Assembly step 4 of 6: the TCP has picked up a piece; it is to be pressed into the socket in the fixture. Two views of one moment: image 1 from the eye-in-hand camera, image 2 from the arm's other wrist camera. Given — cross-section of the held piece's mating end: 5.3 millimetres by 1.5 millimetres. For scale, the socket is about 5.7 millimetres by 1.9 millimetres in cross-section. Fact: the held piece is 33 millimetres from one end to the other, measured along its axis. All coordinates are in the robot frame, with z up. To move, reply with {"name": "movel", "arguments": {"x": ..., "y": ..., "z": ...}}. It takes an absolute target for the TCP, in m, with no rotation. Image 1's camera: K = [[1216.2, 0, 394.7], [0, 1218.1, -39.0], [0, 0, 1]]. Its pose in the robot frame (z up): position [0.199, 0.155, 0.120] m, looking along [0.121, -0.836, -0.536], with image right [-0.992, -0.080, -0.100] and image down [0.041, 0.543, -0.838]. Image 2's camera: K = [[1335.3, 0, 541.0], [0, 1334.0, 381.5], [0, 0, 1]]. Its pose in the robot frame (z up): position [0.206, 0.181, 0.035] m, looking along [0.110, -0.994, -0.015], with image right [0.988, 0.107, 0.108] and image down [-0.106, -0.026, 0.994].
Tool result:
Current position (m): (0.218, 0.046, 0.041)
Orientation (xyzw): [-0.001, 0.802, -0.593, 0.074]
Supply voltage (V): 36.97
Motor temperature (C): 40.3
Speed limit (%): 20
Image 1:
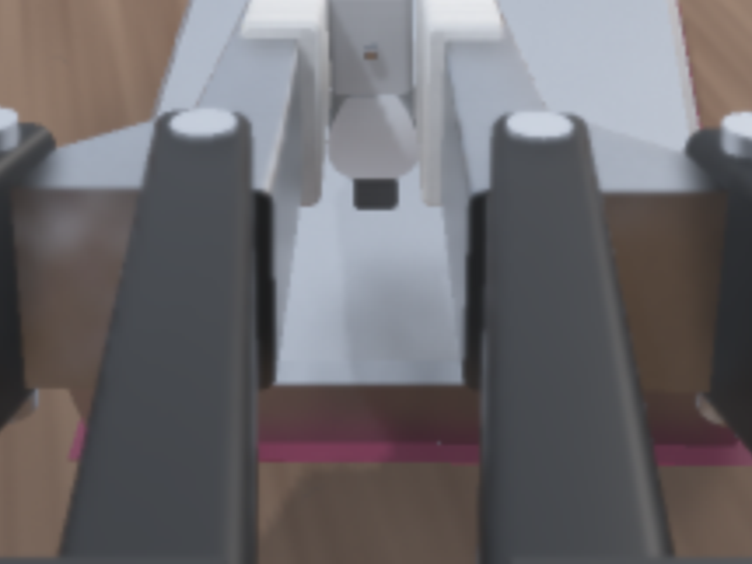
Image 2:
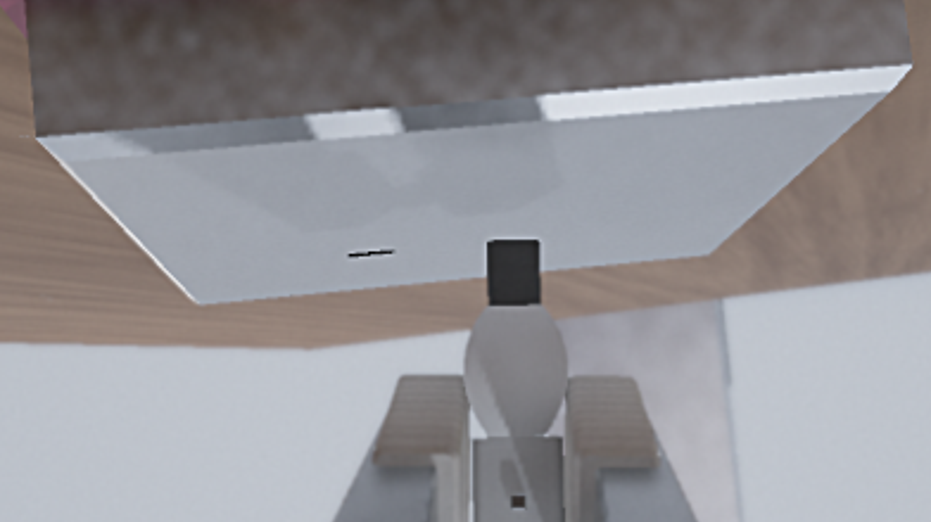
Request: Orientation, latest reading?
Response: [-0.001, 0.802, -0.593, 0.074]

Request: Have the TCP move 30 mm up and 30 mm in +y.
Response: {"name": "movel", "arguments": {"x": 0.218, "y": 0.076, "z": 0.071}}
